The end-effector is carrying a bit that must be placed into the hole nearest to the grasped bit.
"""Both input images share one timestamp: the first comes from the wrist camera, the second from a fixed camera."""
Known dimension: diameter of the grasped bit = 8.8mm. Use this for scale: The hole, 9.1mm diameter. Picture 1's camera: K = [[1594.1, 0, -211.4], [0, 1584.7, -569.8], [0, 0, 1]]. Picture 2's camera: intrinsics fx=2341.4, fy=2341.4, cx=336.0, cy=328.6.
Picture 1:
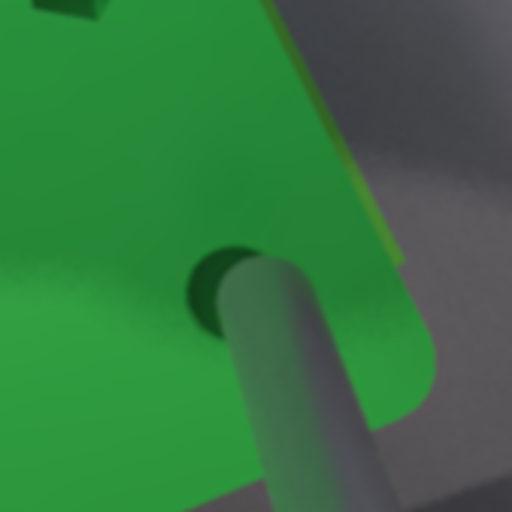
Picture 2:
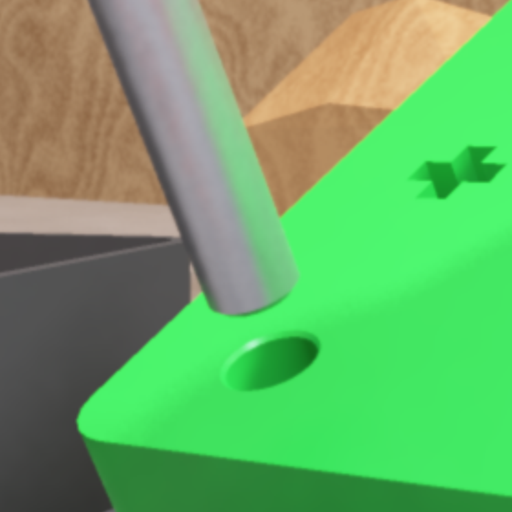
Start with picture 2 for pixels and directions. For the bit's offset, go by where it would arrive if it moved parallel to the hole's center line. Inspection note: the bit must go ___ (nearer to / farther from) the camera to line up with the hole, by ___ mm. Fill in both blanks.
Farther from, 5.2 mm

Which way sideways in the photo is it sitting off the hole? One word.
right

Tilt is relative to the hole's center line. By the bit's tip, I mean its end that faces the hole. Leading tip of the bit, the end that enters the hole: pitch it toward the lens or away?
Away
